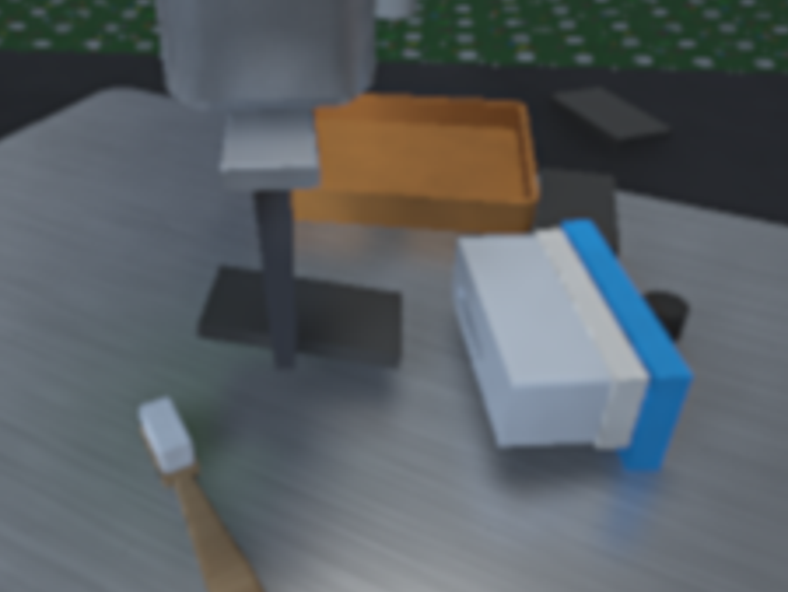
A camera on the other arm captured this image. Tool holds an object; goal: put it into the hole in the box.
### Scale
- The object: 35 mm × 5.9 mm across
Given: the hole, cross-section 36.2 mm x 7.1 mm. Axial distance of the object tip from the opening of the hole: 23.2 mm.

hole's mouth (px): [469, 321]
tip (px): [401, 329]
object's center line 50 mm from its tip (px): [257, 306]
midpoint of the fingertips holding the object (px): [285, 323]
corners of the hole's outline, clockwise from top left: [459, 282], [482, 347], [480, 364], [458, 298]
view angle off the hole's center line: 77°
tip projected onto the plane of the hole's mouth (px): [468, 326]
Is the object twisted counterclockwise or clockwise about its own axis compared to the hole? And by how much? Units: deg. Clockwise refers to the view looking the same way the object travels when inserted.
0°
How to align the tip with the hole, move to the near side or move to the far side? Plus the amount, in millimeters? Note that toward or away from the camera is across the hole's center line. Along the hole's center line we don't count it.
Unclear from this view: somewhere between 17.0 mm to the near side and 5.0 mm to the far side. I'd look again from closer, or from another side.
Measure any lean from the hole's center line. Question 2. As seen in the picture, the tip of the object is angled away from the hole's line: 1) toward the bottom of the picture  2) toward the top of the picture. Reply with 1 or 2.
1
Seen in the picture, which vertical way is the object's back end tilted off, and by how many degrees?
Up, 11°
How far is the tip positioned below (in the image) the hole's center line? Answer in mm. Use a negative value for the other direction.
1.7
